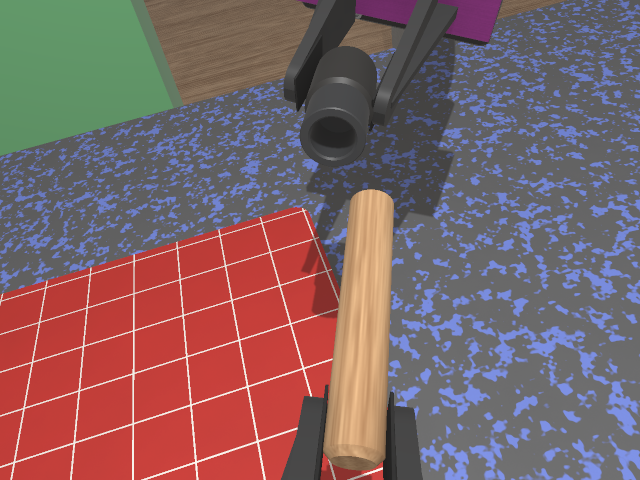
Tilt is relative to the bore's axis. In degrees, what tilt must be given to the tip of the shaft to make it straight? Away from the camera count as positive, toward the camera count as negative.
+10°
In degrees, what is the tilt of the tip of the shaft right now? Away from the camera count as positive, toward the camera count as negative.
-10°
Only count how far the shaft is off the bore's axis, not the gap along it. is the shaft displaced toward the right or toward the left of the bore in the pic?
toward the right
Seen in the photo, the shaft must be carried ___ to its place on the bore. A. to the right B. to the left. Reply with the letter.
B
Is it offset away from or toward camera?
Away
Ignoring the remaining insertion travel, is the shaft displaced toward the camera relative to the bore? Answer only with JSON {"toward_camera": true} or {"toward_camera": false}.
{"toward_camera": false}
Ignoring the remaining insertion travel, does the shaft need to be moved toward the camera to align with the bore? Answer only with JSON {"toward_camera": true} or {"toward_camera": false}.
{"toward_camera": true}
